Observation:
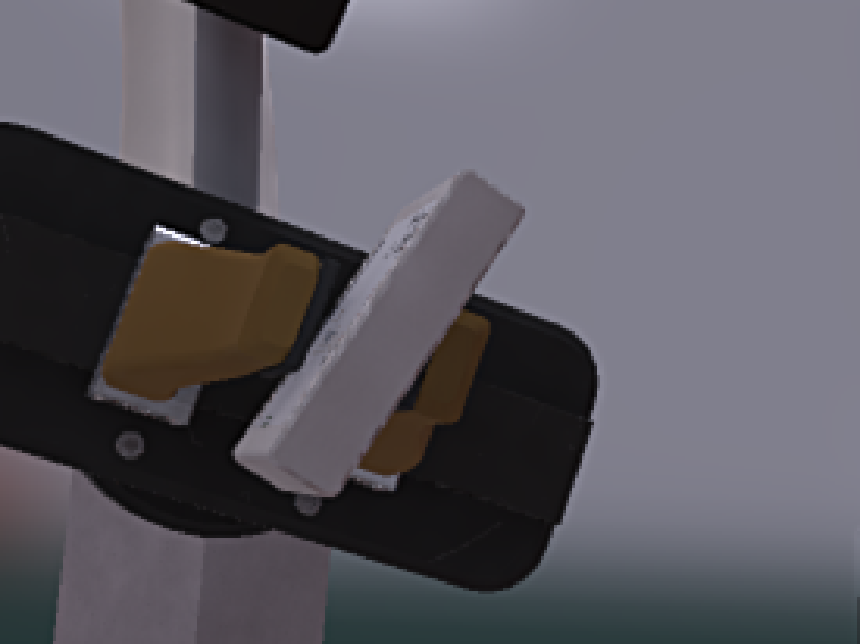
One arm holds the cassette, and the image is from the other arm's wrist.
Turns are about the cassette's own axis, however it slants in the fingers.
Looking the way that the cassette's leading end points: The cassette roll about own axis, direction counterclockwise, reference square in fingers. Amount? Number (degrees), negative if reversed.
14
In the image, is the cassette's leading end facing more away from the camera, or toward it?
toward
